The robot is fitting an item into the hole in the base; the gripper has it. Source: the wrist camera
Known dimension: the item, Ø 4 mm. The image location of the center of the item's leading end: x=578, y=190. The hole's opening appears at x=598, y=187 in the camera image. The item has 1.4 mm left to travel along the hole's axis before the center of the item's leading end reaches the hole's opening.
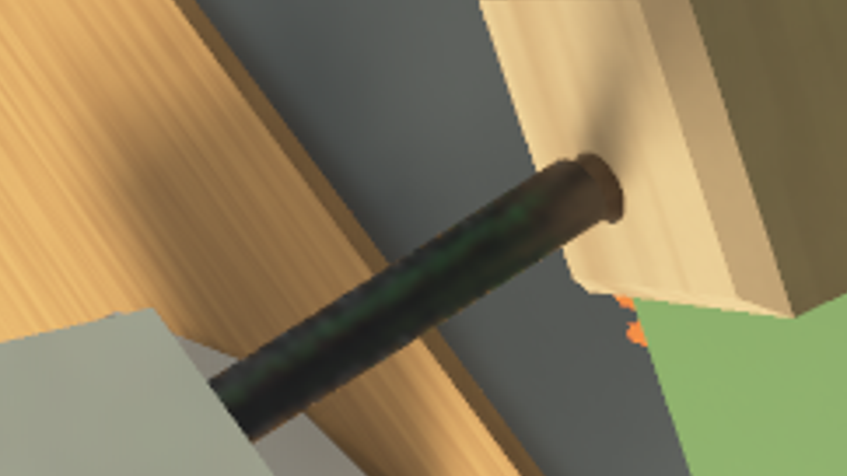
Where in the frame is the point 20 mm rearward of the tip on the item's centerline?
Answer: x=291, y=373

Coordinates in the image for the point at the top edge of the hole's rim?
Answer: x=580, y=152

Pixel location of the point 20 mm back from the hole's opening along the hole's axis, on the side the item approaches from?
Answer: x=289, y=330

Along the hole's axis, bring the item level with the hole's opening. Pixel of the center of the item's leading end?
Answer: x=600, y=180

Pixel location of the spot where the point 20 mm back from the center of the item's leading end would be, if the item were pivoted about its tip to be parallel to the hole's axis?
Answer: x=267, y=334

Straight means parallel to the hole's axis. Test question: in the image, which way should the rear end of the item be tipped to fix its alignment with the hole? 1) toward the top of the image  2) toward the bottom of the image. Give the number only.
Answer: 1

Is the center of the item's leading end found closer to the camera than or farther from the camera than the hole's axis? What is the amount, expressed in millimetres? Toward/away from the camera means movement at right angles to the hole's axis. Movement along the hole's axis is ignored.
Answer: Closer, 0.5 mm

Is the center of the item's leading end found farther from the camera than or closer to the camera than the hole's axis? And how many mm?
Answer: Closer, 0.5 mm

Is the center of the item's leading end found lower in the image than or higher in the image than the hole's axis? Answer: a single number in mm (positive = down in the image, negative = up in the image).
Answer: -0.3

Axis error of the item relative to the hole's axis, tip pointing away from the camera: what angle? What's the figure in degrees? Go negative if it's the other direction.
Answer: 0

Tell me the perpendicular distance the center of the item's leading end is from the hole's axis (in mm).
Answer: 0.6 mm
